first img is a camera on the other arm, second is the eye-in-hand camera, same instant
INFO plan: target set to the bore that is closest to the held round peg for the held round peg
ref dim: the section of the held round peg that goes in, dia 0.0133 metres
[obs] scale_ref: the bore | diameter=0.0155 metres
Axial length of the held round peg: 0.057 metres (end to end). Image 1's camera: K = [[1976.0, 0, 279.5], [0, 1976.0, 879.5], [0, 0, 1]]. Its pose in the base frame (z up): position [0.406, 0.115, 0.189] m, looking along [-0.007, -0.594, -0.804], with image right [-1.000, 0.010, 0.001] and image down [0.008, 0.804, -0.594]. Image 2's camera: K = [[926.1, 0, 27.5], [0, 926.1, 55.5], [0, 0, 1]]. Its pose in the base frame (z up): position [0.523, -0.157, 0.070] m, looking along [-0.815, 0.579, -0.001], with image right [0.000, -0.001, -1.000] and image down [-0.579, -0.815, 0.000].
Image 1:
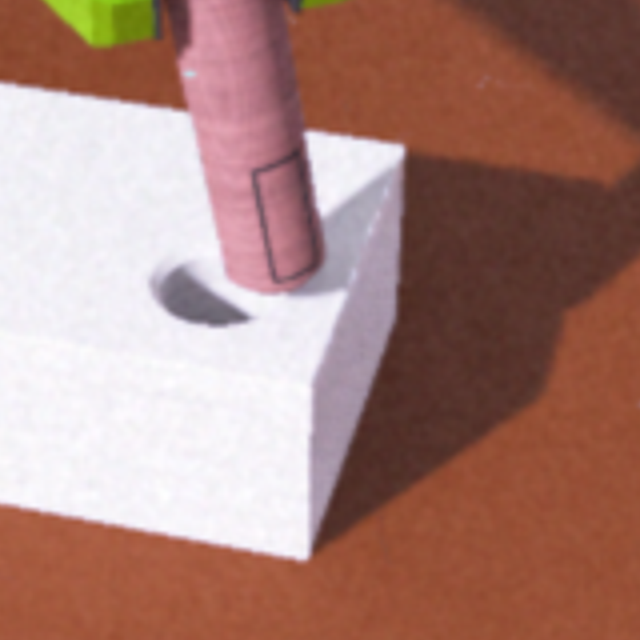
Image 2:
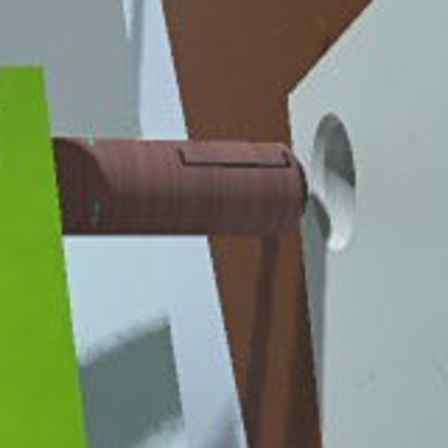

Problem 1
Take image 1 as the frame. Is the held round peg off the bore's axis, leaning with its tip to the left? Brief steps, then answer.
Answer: Tip at [277, 274]
30 mm back along its center line: [233, 50]
If it were straight, that would be at [277, 56]
The difference has a component of 43.6 px to the left
At about 8.64 px/mm, that's 43.6 / 8.64 = 5.0 mm
Its back end leans asin(5.0 / 30) = 10° that way, so its tip points to the right
Answer: No
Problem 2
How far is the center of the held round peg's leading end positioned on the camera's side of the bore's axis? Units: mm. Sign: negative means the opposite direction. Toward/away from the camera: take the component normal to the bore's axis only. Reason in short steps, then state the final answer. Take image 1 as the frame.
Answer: Image 1: tip at [277, 274], bore at [218, 282]
Image 2: tip at [292, 189], bore at [331, 180]
Let g be the gap along the axis, d the offset away from image 1's camera, and s the offset to the right in image 1
s ≈ 7.6 mm
In image 1 it looks 0.8 mm out along the axis: 0.8 g + 0.6 d - 0.01 s = 0.8
In image 2 it looks 1.3 mm across the axis (down is positive): 0.88 d + 0.47 s = 1.3
Solving: g = 3.0 mm, d = -2.6 mm
Answer: 2.6
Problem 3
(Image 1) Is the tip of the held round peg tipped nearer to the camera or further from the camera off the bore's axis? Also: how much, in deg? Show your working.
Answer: If it were straight, the held round peg would be seen about 53° from end-on
It's seen about 58° from end-on
Its back end leans 58 - 53 = 5° further from the camera, so its tip points nearer to the camera
Answer: Nearer, 5°
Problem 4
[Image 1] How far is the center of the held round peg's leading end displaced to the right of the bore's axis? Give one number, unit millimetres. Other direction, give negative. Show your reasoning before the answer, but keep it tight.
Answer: Tip at [277, 274], bore at [218, 282]
Gap along the axis ≈ 3.1 mm
Pushed straight in, it lands at [277, 295]
Its miss has a component of 59.1 px to the right
Scale that way ≈ 7.74 px/mm
Offset = 59.1 / 7.74 = 7.6 mm
Answer: 7.6
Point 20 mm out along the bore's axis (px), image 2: [182, 180]
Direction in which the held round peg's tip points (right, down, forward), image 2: [0.98, 0.04, 0.18]
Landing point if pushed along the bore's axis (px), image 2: [314, 189]
